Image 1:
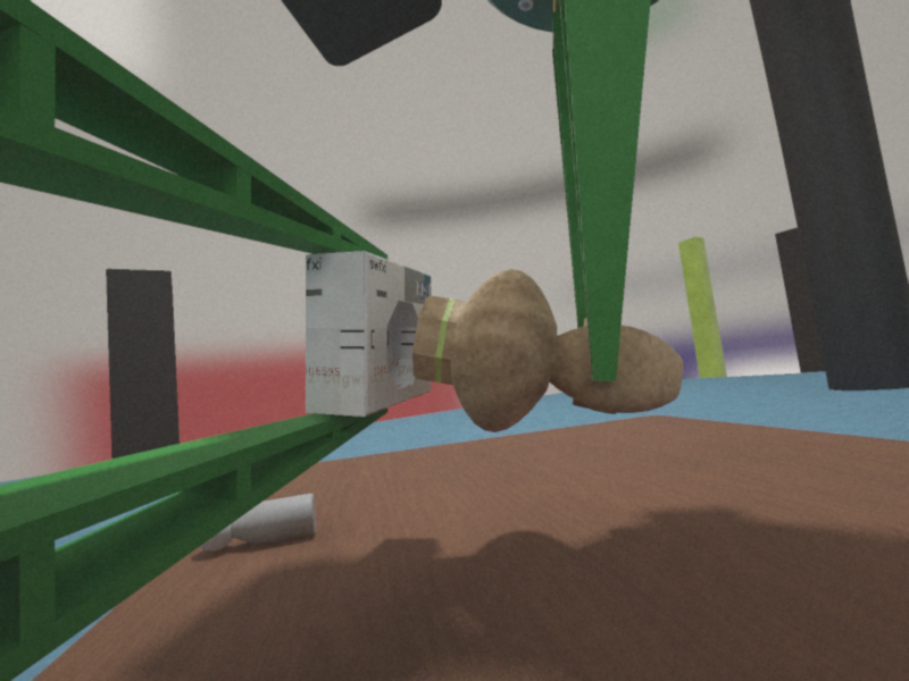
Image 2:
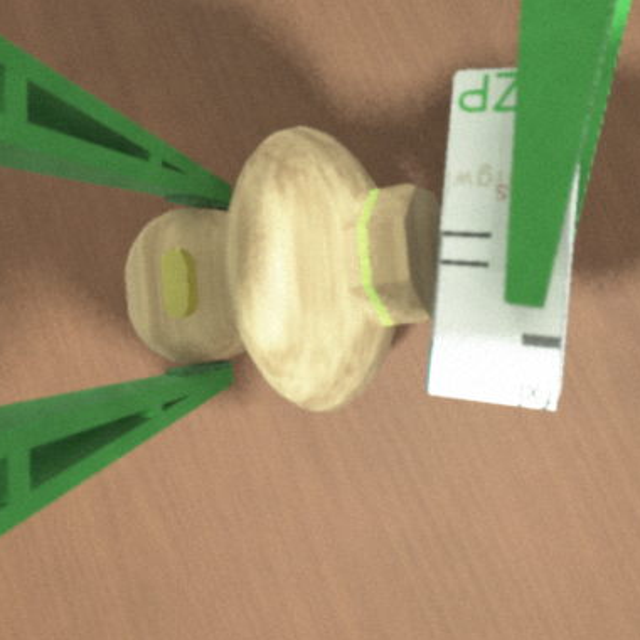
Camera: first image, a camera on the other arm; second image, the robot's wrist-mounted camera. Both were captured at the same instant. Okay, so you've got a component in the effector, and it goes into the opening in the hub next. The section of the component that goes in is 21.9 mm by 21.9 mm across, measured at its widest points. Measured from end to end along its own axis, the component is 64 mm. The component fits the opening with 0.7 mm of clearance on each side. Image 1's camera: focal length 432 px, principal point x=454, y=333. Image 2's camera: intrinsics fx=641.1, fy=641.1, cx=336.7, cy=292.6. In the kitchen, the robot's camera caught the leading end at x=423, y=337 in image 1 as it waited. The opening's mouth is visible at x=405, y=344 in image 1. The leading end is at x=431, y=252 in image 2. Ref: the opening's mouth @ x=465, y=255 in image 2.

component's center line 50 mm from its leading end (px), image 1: x=614, y=368
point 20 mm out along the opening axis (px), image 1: x=477, y=345
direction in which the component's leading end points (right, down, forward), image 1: [-0.98, -0.16, 0.13]
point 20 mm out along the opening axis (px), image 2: x=349, y=249
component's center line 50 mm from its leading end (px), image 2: x=195, y=286
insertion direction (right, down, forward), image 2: [0.93, 0.08, -0.35]
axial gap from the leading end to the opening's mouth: 5 mm
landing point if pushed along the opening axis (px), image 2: x=463, y=254
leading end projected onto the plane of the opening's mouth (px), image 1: x=405, y=337
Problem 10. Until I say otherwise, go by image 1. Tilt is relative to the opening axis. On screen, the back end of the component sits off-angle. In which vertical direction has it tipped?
Down
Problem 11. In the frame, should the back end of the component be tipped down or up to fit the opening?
up
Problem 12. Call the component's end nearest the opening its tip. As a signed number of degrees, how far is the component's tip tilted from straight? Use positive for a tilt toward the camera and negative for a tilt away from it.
+10°
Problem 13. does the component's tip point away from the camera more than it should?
no
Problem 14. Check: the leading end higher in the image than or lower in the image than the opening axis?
higher
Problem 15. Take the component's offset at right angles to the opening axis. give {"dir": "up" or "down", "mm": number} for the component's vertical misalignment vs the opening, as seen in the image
{"dir": "up", "mm": 2}
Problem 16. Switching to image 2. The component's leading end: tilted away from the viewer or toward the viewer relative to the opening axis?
toward
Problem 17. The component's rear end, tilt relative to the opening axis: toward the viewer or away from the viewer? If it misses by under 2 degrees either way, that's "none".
away
